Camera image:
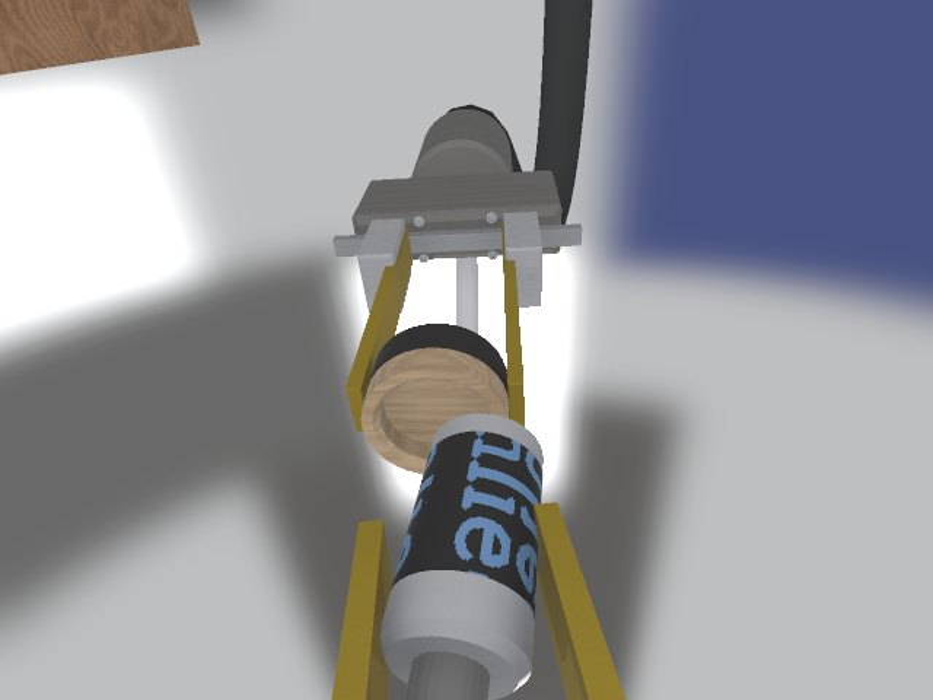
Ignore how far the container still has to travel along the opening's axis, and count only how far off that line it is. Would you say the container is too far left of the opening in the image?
No
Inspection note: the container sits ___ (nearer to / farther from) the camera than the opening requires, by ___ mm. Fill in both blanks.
Nearer to, 14.9 mm
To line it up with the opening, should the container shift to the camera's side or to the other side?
the other side
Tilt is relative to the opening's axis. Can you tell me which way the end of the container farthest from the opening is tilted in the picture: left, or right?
Left
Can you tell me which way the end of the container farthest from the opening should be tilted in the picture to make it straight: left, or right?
Right
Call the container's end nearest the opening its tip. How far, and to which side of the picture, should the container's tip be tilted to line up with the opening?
7° to the left
